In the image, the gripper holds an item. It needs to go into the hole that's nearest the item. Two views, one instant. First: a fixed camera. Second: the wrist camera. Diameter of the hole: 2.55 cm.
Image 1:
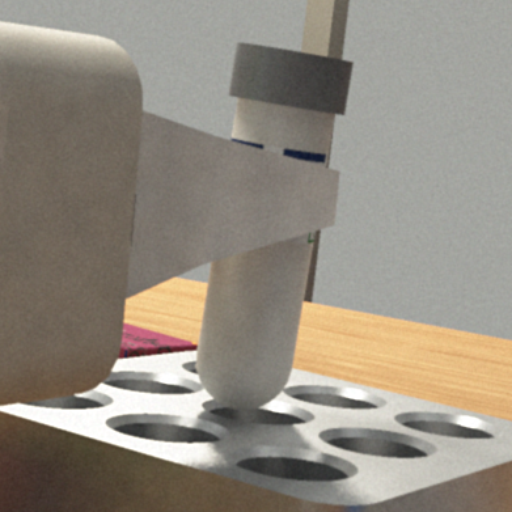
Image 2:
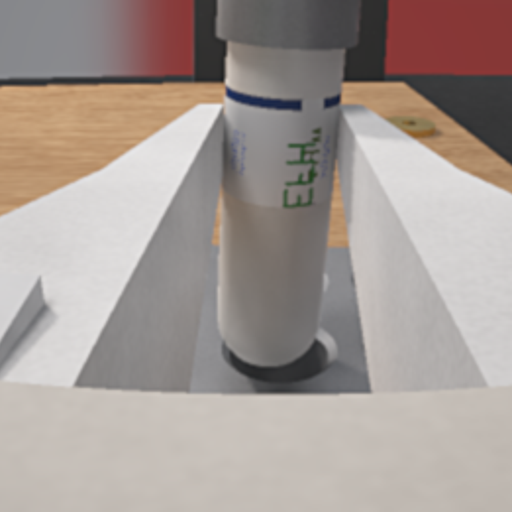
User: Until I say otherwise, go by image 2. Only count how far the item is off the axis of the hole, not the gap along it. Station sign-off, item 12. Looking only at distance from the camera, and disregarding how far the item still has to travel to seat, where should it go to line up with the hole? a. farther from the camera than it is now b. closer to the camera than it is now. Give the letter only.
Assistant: a
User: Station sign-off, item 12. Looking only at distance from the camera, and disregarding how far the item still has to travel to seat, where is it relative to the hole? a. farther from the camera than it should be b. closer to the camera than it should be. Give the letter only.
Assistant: b
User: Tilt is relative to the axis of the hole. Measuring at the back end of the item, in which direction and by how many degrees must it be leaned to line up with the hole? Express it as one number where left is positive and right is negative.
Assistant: +2°
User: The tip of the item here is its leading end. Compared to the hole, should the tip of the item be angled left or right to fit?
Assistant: Right.
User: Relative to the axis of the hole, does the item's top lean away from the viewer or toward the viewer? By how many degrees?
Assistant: away, 1°
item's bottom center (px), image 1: (236, 407)
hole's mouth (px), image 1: (258, 410)
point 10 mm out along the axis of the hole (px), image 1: (263, 372)
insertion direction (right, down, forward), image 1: [-0.13, 0.99, 0.08]
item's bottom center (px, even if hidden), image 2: (266, 357)
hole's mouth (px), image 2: (279, 348)
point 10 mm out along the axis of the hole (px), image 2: (280, 315)
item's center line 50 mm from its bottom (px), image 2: (278, 166)
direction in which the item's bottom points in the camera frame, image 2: [-0.06, 0.96, 0.26]
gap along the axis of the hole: 0.8 mm
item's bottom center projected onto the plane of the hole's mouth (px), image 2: (266, 359)
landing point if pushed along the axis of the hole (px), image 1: (236, 410)
